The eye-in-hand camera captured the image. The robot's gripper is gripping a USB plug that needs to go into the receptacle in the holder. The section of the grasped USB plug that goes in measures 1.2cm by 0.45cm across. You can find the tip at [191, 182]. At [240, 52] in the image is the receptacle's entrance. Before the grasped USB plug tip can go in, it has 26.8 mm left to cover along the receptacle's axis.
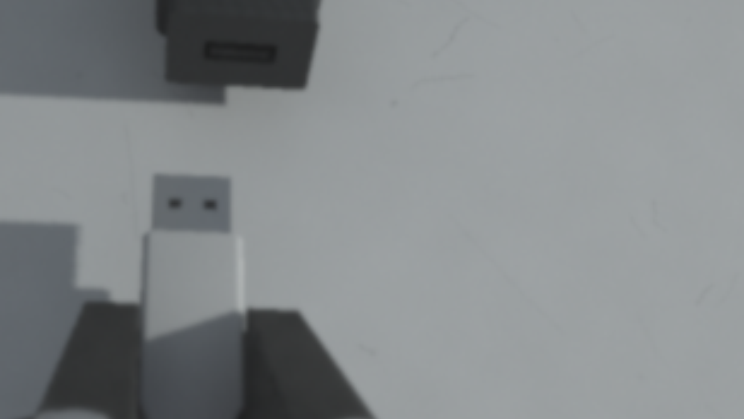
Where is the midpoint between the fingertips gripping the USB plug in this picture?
[189, 370]

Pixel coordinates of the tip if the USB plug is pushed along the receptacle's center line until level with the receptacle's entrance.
[193, 57]

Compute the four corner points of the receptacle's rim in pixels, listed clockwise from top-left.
[204, 40], [278, 45], [274, 64], [202, 60]

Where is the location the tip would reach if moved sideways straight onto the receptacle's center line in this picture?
[242, 178]

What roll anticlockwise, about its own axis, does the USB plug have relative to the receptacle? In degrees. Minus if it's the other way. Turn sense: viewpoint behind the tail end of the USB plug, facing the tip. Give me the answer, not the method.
0

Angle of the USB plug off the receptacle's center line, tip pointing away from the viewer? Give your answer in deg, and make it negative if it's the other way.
0

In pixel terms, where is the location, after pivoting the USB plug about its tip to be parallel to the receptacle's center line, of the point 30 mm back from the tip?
[188, 354]

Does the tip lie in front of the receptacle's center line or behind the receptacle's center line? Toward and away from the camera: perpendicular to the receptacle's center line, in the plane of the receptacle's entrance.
Behind

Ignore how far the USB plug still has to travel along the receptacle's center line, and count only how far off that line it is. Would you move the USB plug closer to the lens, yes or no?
Yes
